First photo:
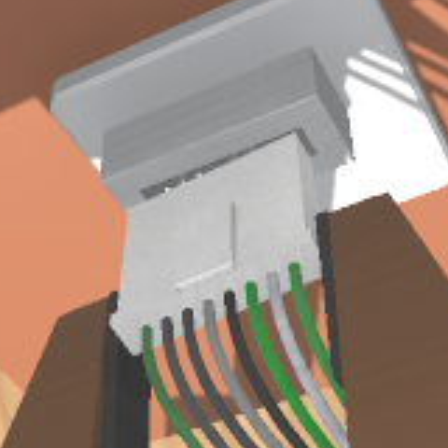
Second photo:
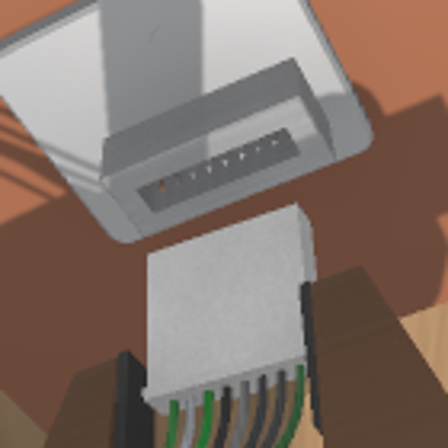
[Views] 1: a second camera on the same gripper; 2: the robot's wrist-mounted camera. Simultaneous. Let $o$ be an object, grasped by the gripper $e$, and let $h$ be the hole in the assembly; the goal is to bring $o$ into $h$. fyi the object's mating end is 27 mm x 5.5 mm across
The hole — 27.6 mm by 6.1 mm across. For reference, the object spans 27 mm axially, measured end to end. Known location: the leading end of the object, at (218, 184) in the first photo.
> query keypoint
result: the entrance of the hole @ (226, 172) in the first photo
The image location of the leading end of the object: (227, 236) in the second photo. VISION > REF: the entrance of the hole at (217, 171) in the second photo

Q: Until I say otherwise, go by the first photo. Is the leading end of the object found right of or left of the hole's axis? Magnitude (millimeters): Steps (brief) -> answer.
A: Leading end at (218, 184), hole at (226, 172)
Gap along the axis ≈ 9.2 mm
Pushed straight in, it lands at (217, 142)
Its miss has a component of 8.2 px left
Scale that way ≈ 6.61 px/mm
Offset = 8.2 / 6.61 = 1.2 mm
=> Left, 1.2 mm
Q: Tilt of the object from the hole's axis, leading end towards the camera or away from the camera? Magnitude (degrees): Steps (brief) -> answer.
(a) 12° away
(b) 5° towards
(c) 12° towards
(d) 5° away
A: Leading end at (218, 184)
20 mm back along its center line: (218, 265)
If it were straight, that would be at (222, 288)
The difference has a component of 20.8 px towards the camera
At about 5.08 px/mm, that's 20.8 / 5.08 = 4.1 mm
Its back end leans asin(4.1 / 20) = 12° that way, so its leading end points away from the camera
=> a
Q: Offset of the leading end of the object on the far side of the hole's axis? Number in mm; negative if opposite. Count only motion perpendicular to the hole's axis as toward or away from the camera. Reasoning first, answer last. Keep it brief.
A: The first photo: leading end at (218, 184), hole at (226, 172)
The second photo: leading end at (227, 236), hole at (217, 171)
Let g be the gap along the axis, d the offset away from the first photo's camera, and s the offset to the right in the first photo
s ≈ -1.2 mm
In the first photo it looks 1.7 mm out along the axis: 0.68 g + 0.73 d = 1.7
In the second photo it looks 10.6 mm out along the axis: 0.62 g - 0.78 d = 10.6
Solving: g = 9.2 mm, d = -6.3 mm
=> -6.3
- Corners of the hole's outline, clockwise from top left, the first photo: (138, 190), (301, 126), (317, 154), (157, 215)
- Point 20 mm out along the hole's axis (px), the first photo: (230, 268)
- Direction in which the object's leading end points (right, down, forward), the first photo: [0.02, -0.58, 0.81]
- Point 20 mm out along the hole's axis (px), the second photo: (220, 254)
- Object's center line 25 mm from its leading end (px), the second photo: (234, 372)
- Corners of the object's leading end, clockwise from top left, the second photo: (147, 253), (296, 201), (310, 220), (163, 269)
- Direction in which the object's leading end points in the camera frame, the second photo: [-0.02, -0.85, 0.52]
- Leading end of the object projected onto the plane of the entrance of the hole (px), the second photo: (225, 200)
